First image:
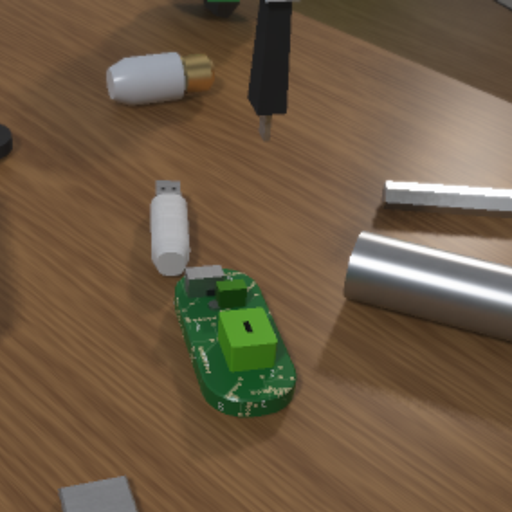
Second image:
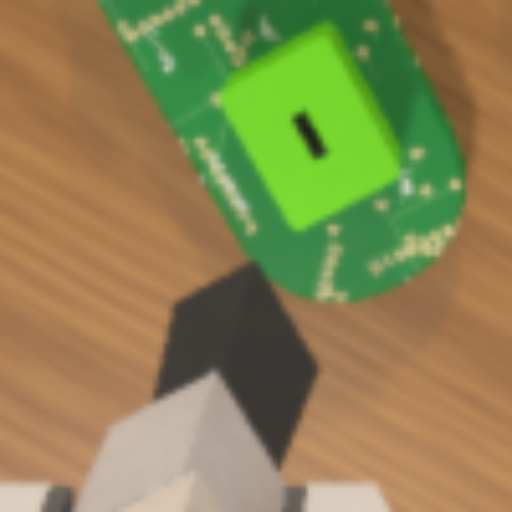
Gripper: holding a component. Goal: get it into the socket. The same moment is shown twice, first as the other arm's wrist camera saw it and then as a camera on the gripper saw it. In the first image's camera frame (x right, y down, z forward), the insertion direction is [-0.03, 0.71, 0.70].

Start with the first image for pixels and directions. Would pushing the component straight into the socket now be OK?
Yes. It's lined up and straight, so push it straight in.
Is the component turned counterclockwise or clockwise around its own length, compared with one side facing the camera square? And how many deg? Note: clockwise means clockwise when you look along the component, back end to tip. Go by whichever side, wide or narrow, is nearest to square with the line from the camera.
Unclear from this view: probably between 2 degrees counterclockwise and 42 degrees counterclockwise. I'd look again from closer, or from another side.
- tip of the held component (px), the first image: [264, 136]
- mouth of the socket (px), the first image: [247, 326]
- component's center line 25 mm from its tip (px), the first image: [273, 23]
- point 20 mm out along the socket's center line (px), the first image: [253, 263]
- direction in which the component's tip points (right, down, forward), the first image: [-0.03, 0.71, 0.70]
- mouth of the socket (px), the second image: [310, 135]
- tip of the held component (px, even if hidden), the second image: [257, 303]
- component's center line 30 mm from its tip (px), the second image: [209, 460]
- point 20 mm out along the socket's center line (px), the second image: [294, 187]
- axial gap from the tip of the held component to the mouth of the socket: 53.9 mm
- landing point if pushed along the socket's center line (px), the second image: [309, 135]
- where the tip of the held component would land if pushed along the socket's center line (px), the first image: [247, 326]
